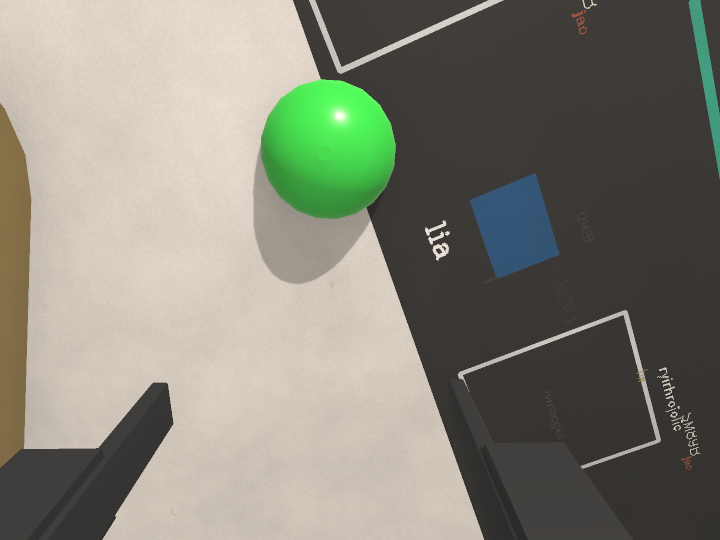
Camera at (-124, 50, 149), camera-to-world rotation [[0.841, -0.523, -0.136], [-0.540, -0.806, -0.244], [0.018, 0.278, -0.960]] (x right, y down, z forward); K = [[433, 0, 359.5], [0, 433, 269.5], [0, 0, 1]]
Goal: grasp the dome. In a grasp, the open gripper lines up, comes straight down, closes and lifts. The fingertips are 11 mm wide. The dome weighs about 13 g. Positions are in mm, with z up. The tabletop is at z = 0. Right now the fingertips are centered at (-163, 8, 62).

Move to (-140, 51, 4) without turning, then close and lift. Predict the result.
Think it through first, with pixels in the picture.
Open fingertips: (213, 168) and (407, 168)
Their height above the table: 4 mm
Way in: clear.
The fingers overlap it by 18 mm from their tips.
Width at the pads: 43 mm
Once gripped, the pads press on it about 15° from head-on.
Weight: about 13 g
Center of mass: (327, 152), 5 mm horizontally from the middle of where it's gripped
The pads can hold that.
Answer: It's held firmly, and lifts cleanly.

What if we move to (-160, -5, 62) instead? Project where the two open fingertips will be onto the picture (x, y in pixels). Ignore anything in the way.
(218, 438) and (485, 435)

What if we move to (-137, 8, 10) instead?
(295, 275) and (482, 274)

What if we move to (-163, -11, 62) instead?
(221, 463) and (486, 459)
